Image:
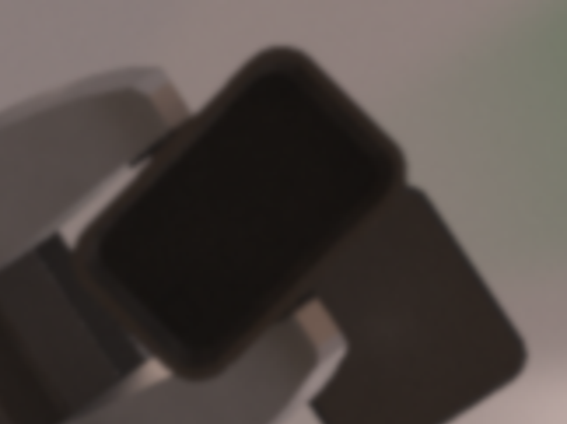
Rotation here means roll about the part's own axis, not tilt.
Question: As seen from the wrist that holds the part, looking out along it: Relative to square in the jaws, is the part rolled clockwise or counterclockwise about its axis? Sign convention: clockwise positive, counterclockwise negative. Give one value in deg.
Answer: 11.0

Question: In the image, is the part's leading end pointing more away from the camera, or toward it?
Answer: toward

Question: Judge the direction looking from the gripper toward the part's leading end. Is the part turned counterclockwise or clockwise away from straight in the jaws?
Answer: clockwise

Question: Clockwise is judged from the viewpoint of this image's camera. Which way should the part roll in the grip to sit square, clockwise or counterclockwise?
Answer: clockwise

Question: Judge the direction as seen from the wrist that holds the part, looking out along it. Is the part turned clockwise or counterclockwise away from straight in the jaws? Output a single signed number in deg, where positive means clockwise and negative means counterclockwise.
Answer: 11.0
